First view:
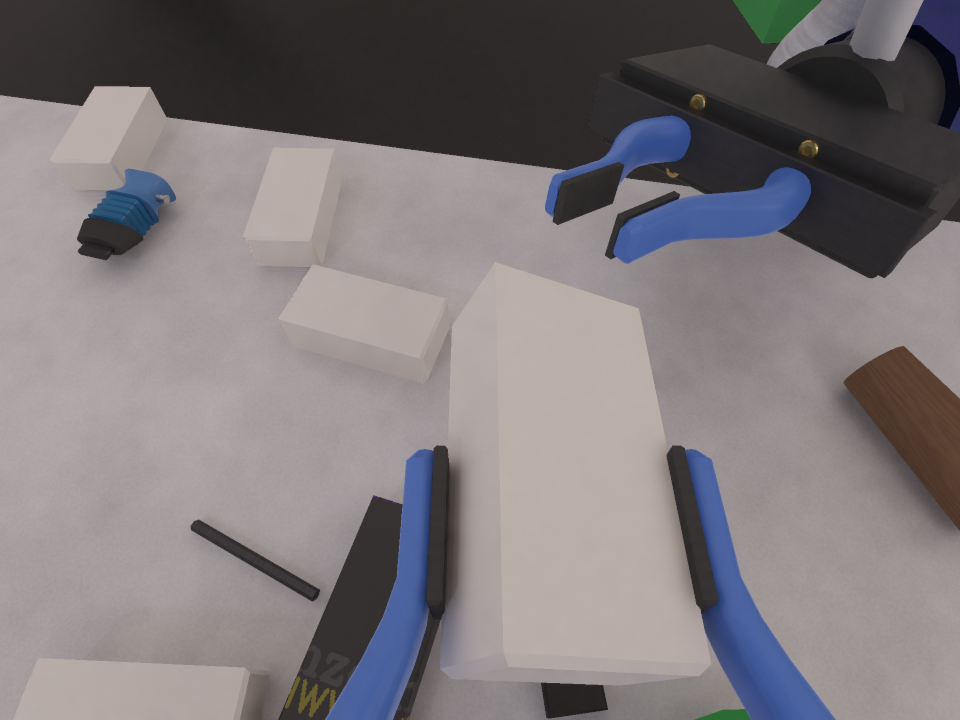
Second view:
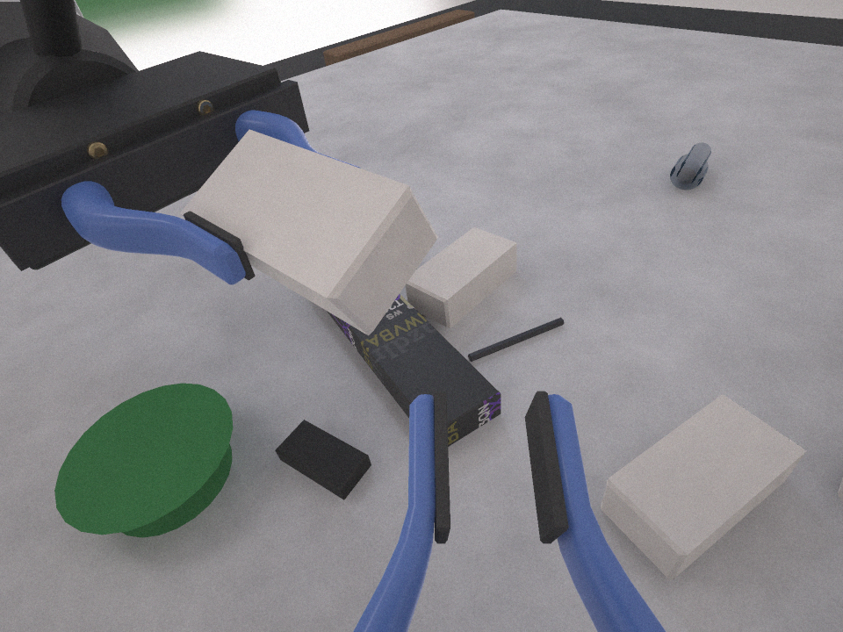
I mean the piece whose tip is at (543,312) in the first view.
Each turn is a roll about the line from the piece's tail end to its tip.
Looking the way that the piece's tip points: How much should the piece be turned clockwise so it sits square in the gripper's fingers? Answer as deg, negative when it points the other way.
-24
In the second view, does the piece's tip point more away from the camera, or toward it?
Toward
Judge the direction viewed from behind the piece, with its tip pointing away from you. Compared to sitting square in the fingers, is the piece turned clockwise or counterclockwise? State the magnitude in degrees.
Clockwise, 24 degrees
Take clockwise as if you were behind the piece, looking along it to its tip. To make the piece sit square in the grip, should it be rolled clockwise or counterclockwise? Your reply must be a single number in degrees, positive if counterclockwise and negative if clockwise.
24
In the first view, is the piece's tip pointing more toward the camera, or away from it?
Away
